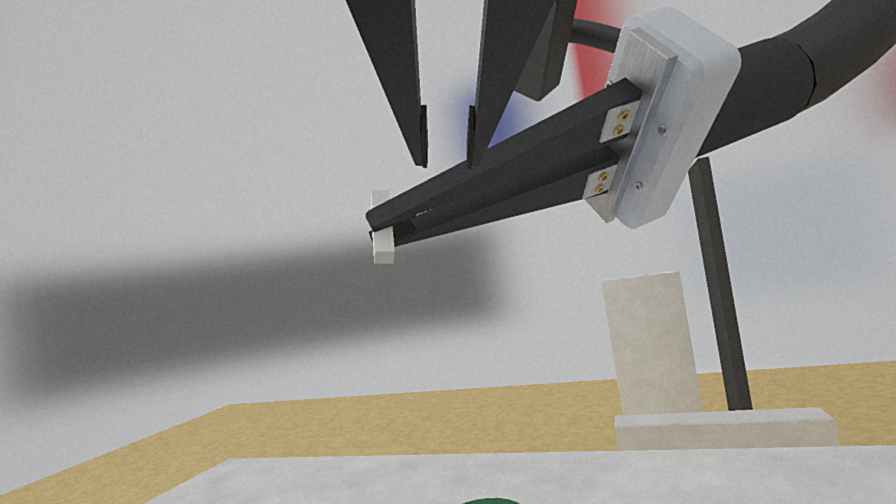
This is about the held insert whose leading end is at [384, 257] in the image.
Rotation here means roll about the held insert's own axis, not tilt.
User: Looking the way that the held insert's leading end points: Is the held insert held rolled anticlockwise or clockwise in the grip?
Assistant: Anticlockwise
